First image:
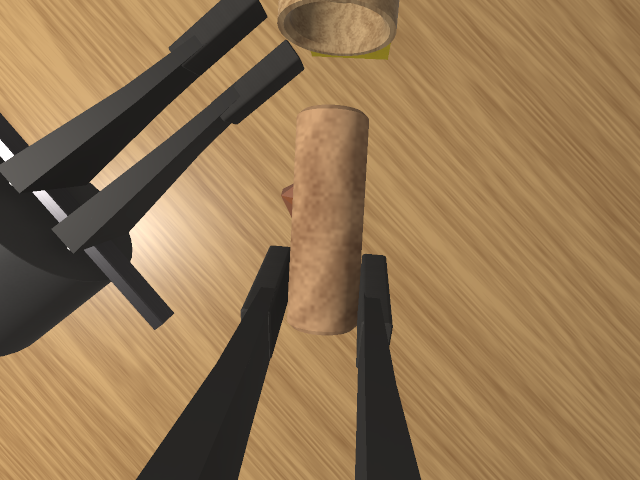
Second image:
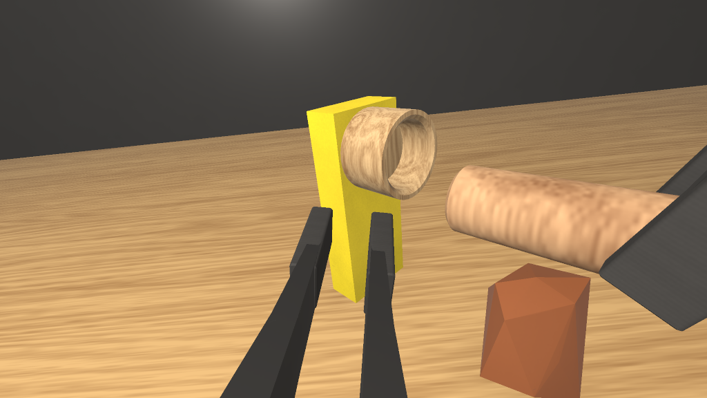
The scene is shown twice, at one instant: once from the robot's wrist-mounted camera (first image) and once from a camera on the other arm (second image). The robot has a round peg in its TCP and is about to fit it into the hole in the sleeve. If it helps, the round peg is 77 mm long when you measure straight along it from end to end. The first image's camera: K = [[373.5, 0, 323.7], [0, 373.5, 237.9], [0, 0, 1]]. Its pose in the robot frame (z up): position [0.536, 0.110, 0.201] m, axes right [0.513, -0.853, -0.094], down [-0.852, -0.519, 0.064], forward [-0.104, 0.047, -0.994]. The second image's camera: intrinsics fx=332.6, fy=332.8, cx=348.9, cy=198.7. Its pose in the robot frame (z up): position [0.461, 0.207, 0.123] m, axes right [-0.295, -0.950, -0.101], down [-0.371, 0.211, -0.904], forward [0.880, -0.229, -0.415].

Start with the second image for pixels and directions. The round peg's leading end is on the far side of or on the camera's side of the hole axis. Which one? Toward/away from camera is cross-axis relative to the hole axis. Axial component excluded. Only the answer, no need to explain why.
far side

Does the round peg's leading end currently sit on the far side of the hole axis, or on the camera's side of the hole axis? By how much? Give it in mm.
far side, 5.5 mm

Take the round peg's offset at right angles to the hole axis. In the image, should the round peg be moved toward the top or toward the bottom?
Top

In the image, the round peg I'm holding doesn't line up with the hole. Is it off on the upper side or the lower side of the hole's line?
lower

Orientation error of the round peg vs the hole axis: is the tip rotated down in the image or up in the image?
down
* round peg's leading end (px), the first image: (333, 114)
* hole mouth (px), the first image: (336, 31)
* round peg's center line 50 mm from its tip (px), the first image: (325, 253)
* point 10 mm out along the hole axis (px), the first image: (333, 63)
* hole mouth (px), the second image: (411, 156)
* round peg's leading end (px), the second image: (460, 197)
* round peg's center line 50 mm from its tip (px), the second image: (624, 234)
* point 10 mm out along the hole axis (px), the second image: (432, 159)
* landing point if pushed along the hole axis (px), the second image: (412, 185)
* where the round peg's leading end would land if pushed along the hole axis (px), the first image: (338, 49)
